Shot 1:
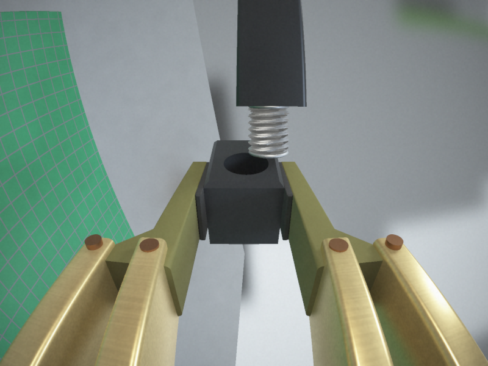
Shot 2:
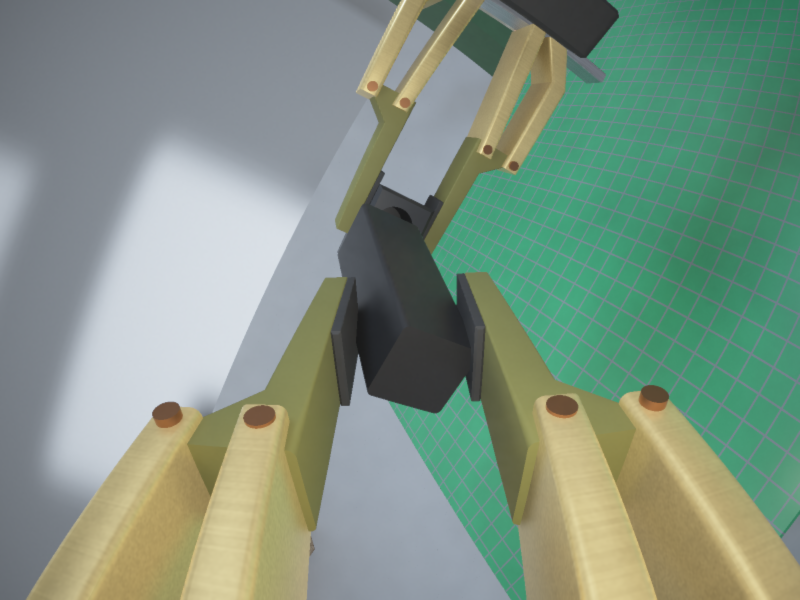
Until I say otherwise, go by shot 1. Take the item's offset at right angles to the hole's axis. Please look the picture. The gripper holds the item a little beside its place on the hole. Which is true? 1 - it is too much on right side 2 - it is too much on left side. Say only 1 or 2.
1
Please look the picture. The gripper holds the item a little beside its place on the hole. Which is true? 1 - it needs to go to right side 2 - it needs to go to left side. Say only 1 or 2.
2
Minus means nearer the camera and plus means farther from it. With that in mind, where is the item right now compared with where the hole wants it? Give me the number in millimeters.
+4 mm
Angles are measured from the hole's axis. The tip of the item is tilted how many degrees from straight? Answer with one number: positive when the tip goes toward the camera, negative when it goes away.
+13°
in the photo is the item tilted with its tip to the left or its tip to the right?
right
